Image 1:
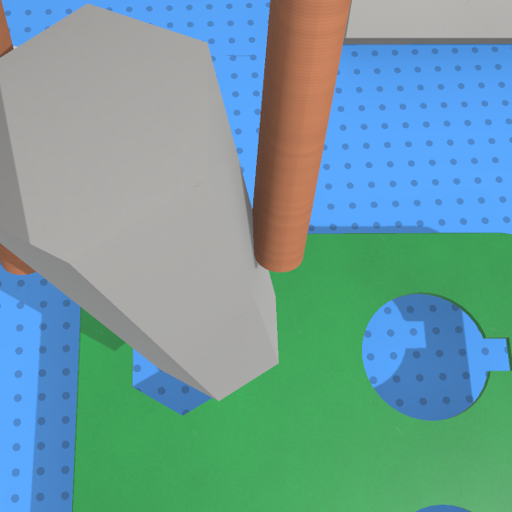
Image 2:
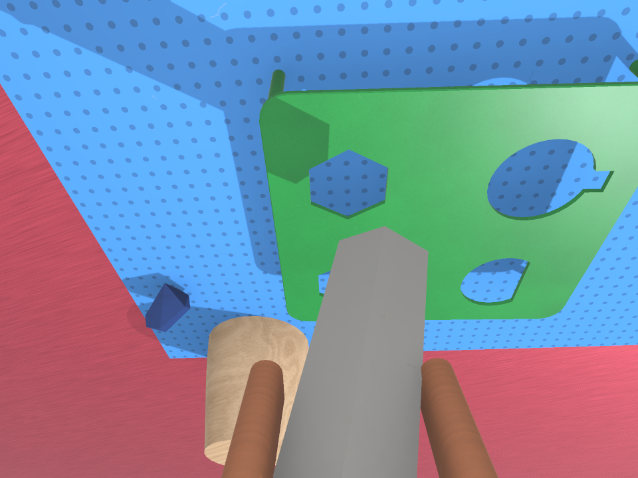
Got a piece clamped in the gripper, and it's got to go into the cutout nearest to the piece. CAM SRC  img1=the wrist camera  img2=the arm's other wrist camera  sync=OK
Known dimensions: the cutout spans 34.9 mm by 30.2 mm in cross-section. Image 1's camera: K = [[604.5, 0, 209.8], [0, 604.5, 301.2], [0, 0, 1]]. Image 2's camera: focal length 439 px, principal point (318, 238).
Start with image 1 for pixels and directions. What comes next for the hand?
Swing the piece's back end 12 degrees right and 4 degrees down in the image, pivoting on its tip. Shift the piece 9 mm left. Then push it straight in.
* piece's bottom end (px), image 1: (217, 332)
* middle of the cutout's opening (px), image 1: (182, 357)
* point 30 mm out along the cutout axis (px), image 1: (179, 337)
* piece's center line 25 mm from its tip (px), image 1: (195, 299)
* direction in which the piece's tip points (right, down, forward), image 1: [0.19, 0.31, 0.93]
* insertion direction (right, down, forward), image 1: [-0.02, 0.25, 0.97]
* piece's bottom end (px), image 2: (381, 264)
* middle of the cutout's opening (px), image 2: (348, 186)
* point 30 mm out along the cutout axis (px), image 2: (351, 241)
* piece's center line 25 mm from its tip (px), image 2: (371, 323)
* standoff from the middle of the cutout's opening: 40 mm
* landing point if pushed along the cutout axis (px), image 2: (372, 188)
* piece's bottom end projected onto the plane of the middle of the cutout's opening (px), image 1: (213, 359)
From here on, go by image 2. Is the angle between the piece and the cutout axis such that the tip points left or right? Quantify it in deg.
11 degrees right
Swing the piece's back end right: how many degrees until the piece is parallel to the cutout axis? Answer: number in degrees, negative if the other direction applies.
11
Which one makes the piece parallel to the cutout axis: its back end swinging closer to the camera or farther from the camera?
farther
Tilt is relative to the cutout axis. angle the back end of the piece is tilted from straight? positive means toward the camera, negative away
+5°
